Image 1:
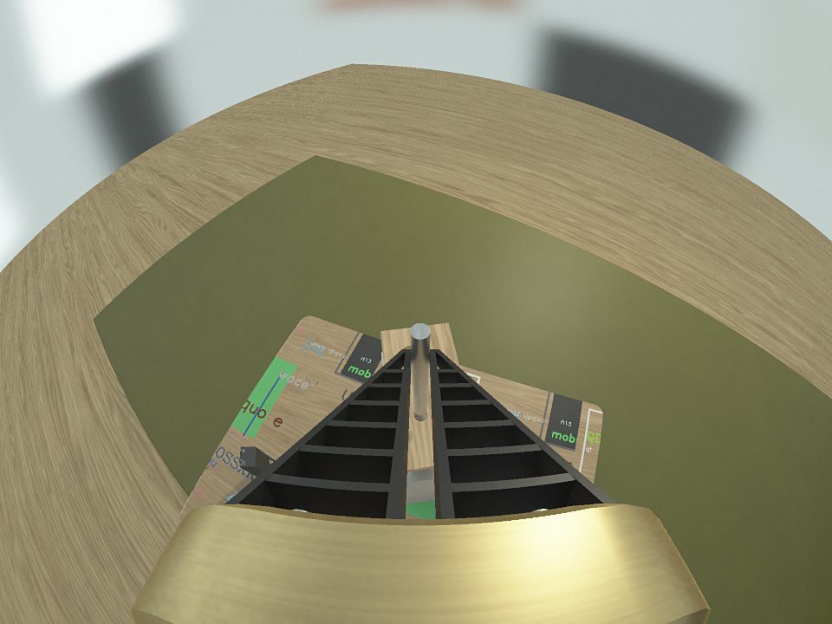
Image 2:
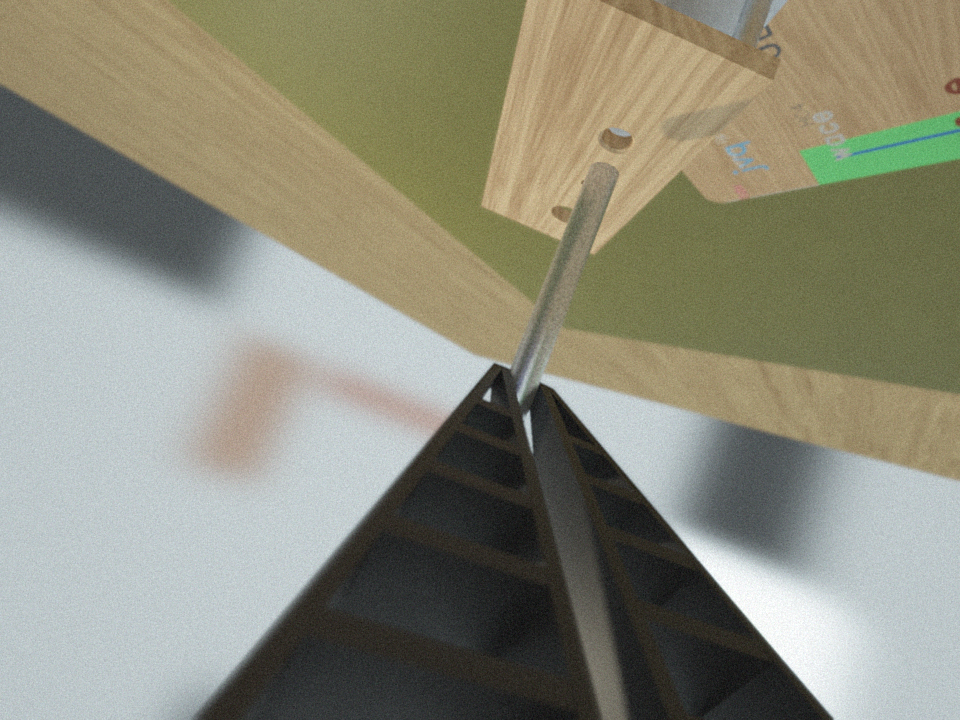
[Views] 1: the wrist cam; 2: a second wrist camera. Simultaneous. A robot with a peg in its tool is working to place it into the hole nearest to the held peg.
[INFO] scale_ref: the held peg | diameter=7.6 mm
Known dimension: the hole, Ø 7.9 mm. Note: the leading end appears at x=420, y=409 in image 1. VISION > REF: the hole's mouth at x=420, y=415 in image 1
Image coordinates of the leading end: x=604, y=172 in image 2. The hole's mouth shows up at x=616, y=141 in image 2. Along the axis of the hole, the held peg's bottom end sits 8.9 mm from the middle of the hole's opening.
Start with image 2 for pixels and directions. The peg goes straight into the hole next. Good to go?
Yes. It's lined up and straight, so guide it straight in.
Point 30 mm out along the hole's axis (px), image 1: x=420, y=393
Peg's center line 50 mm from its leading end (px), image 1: x=420, y=365
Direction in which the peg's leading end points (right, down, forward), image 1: [0.00, 0.64, 0.77]
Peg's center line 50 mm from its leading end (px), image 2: x=531, y=359
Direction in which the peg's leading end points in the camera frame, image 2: [0.37, -0.92, 0.13]
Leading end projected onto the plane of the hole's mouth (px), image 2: x=616, y=141
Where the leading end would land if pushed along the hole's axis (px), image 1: x=420, y=415
